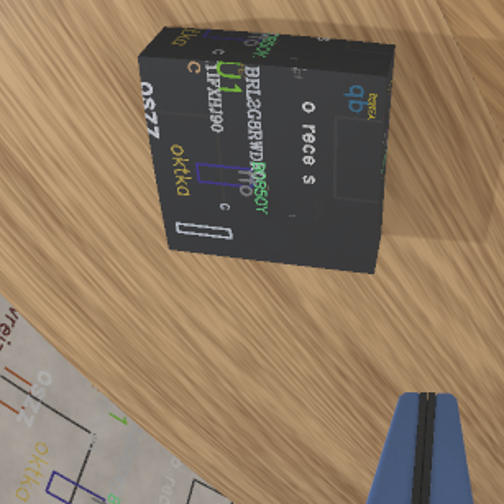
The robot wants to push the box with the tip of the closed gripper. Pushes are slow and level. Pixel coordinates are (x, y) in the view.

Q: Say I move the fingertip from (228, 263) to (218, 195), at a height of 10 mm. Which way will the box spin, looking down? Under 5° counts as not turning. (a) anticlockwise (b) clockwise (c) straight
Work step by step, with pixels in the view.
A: In the view, it goes mostly up.
The center of mass is at (269, 154). Projected to the push's height, it's at (271, 150).
The push's line passes left of the center of mass.
Pushing up, left of the center of mass, turns it clockwise.
Answer: b
